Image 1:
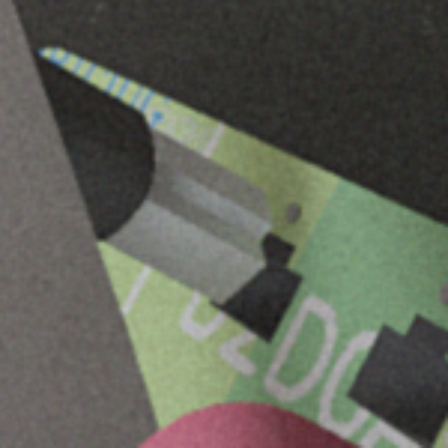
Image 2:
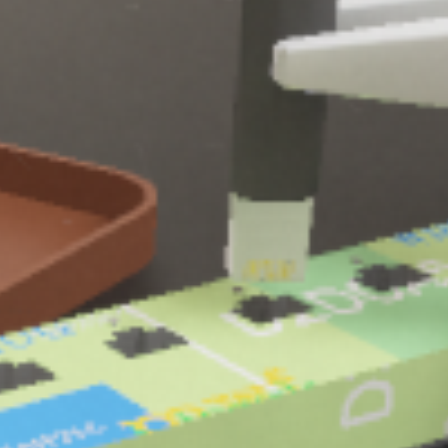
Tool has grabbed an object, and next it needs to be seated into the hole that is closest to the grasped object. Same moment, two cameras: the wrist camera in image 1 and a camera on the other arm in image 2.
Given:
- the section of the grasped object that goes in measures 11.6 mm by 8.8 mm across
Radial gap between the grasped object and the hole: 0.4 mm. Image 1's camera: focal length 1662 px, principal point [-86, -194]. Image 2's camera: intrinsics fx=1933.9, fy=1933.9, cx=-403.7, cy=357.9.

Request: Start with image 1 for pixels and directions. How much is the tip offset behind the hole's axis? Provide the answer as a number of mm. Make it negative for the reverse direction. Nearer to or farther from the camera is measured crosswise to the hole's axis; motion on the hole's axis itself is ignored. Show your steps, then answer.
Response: Image 1: tip at [234, 242], hole at [254, 290]
Image 2: tip at [264, 274], hole at [272, 309]
Let g be the gap along the axis, d the offset away from image 1's camera, and s the offset downward in image 1
s ≈ -3.2 mm
In image 1 it looks 3.8 mm out along the axis: 0.82 g + 0.58 d + 0.01 s = 3.8
In image 2 it looks 5.8 mm out along the axis: 0.92 g - 0.28 d - 0.29 s = 5.8
Solving: g = 5.1 mm, d = -0.6 mm
Answer: -0.6

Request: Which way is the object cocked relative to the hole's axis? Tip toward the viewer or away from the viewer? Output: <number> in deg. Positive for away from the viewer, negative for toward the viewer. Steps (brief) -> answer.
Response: If it were straight, the object would be seen about 56° from end-on
It's seen about 57° from end-on
Its tail end leans 57 - 56 = 1° away from the viewer, so its tip points toward the viewer
Answer: -1

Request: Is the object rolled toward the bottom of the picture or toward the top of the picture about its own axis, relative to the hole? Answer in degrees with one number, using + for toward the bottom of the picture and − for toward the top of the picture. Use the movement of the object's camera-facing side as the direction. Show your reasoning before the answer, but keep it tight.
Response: Across its tip, its midline runs from [206, 268] to [263, 215]
Matched to the hole, that would run from [214, 282] to [254, 202]
So it's rolled about 32° toward the bottom of the picture
Answer: 32
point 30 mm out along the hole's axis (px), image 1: [18, 159]
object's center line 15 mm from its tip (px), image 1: [116, 177]
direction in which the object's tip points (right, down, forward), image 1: [0.82, 0.49, 0.29]
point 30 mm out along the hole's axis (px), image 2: [288, 136]
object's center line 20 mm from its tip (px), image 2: [275, 160]
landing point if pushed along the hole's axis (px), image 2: [262, 302]
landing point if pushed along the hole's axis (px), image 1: [272, 263]
